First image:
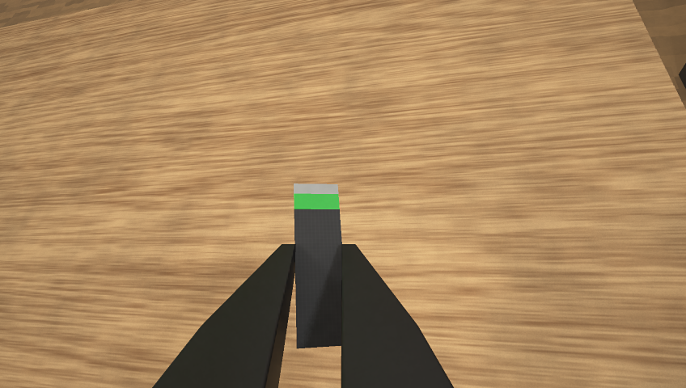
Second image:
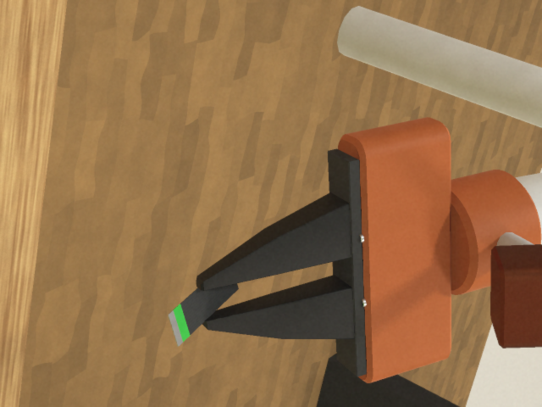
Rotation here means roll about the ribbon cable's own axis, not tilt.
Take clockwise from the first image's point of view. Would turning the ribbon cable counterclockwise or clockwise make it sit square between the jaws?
counterclockwise
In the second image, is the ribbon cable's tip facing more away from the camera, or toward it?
toward
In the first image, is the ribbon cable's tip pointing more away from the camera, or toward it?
away
